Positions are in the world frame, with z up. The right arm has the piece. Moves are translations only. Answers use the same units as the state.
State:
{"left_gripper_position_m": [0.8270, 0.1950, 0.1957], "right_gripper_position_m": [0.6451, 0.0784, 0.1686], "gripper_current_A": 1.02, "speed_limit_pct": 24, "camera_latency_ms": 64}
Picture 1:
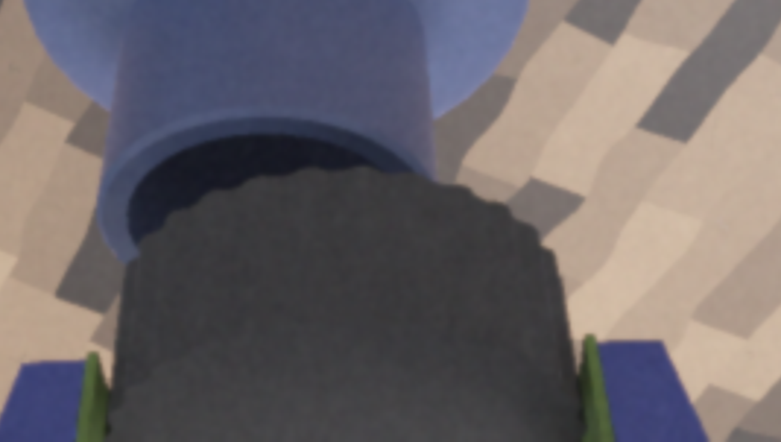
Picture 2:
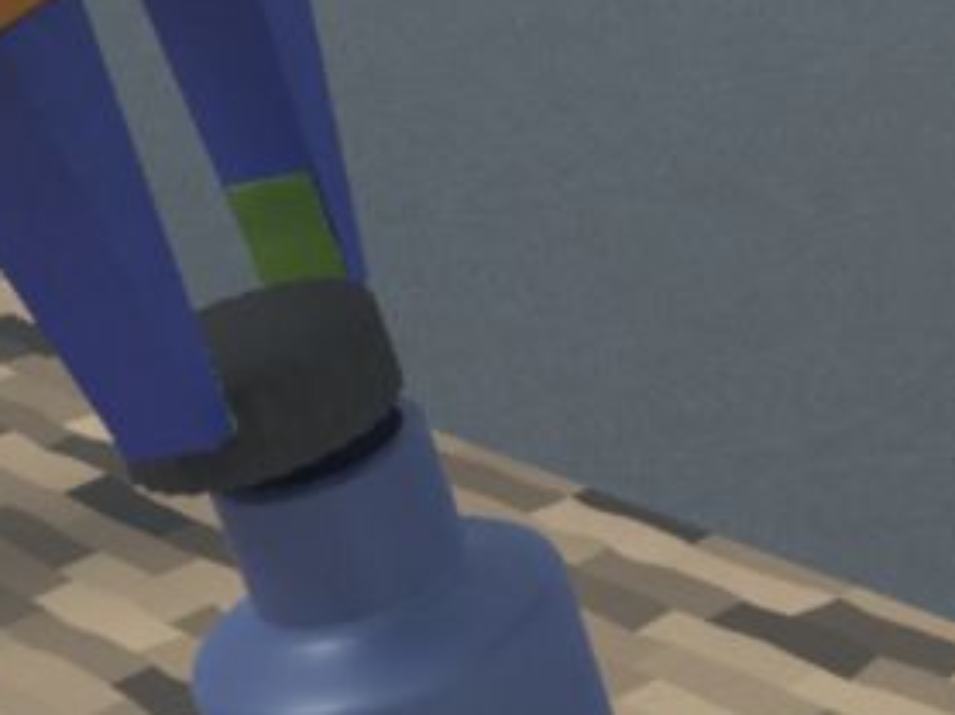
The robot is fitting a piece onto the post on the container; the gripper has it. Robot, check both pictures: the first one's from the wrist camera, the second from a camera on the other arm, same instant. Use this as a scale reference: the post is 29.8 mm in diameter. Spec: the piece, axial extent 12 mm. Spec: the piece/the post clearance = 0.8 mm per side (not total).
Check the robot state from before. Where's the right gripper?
[0.6451, 0.0784, 0.1686]

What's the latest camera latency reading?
64 ms
